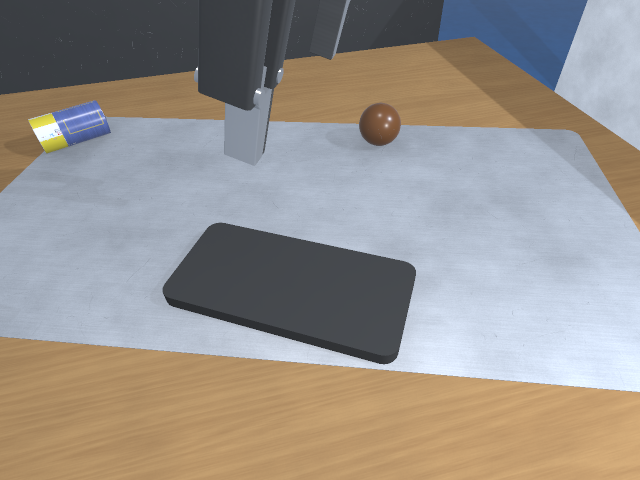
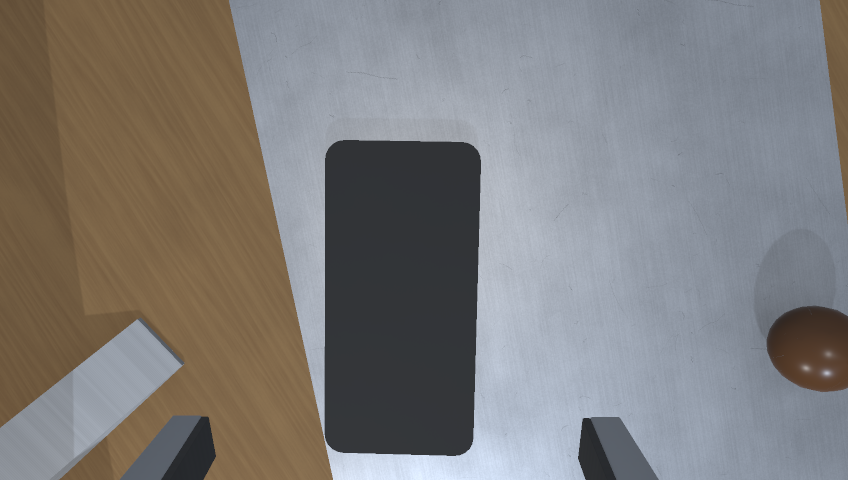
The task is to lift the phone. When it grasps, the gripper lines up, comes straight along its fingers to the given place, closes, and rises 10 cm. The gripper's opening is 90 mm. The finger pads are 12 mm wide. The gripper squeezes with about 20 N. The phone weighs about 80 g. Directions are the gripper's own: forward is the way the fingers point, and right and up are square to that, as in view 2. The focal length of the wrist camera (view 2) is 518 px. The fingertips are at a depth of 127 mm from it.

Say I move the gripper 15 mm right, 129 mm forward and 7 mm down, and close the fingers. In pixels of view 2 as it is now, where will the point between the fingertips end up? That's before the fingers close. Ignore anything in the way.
(444, 261)

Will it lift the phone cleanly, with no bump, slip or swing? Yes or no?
No

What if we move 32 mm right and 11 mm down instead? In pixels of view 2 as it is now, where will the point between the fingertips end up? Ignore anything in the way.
(523, 471)

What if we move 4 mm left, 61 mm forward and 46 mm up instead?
(391, 189)
